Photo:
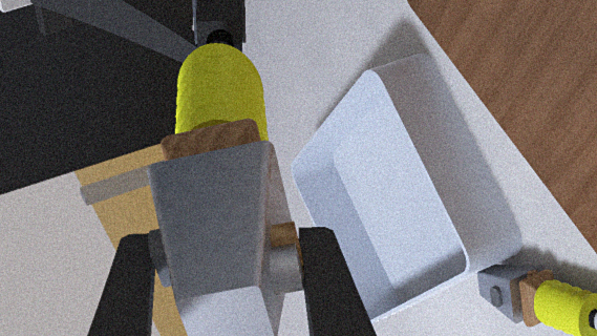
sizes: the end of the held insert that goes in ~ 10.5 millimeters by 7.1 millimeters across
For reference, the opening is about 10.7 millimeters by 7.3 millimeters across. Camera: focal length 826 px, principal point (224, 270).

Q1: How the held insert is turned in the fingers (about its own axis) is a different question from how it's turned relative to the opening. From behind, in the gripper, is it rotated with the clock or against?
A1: against
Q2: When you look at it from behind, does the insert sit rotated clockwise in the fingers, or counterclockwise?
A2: counterclockwise
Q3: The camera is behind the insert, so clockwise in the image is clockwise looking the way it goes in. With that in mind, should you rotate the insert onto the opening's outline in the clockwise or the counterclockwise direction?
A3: Rotate it in the clockwise direction.
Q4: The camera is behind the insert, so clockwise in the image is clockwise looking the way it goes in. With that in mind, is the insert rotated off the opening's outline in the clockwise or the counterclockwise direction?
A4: It's rotated off in the counterclockwise direction.
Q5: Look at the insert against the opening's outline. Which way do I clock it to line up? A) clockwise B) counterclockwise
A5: A
